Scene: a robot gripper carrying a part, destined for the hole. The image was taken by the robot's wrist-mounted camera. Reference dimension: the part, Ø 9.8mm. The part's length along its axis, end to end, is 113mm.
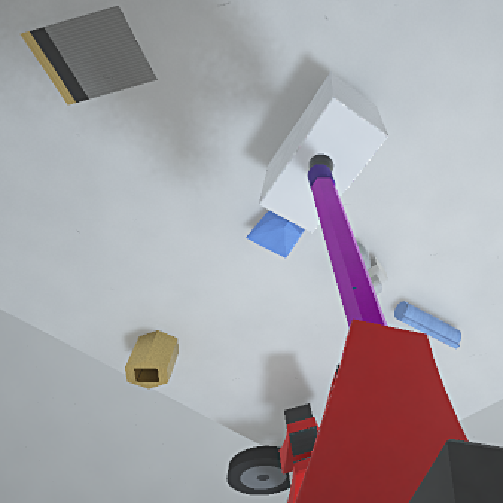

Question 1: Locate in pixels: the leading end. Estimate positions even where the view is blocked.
(319, 174)
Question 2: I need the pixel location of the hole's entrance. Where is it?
(321, 165)
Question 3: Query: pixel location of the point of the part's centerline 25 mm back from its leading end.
(329, 205)
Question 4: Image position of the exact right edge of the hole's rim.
(333, 165)
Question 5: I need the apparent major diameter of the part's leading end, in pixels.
19
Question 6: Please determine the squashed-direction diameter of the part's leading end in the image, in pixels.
17
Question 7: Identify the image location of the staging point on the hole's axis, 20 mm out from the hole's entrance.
(321, 188)
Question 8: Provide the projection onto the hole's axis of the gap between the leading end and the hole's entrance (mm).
5.1
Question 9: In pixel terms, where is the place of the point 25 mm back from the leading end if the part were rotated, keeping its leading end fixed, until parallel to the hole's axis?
(319, 204)
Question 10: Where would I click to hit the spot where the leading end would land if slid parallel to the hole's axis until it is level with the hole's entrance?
(319, 168)
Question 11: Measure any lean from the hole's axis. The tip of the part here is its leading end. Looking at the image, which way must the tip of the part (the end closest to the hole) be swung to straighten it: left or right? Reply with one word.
right
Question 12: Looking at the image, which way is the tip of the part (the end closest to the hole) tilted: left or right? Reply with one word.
left
